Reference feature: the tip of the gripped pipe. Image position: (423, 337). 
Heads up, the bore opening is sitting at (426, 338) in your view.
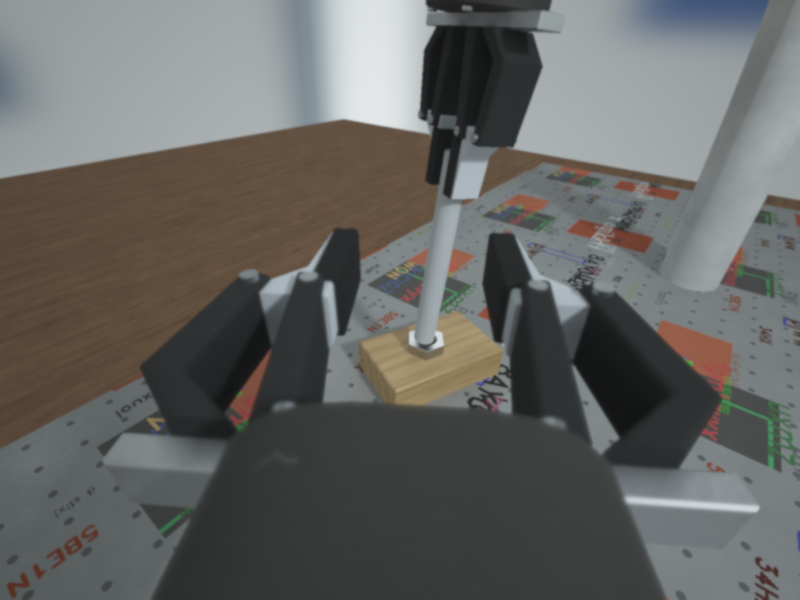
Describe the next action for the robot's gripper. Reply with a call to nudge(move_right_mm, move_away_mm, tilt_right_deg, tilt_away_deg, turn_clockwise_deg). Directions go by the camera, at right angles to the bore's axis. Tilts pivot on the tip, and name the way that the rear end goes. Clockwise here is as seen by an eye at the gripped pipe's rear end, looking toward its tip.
nudge(1.7, 5.8, -5, -1, 0)
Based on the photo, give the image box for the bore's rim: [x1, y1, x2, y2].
[415, 332, 436, 345]
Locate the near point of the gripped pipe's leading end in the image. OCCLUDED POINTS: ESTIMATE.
(423, 344)
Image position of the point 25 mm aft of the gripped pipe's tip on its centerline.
(429, 309)
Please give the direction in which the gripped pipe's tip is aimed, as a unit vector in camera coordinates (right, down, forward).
[-0.10, 0.84, 0.53]
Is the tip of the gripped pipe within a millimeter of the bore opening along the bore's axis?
No
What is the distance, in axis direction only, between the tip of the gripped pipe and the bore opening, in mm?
5.0
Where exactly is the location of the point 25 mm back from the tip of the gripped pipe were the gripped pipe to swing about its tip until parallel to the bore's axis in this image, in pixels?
(426, 309)
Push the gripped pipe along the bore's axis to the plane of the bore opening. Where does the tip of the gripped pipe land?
(423, 343)
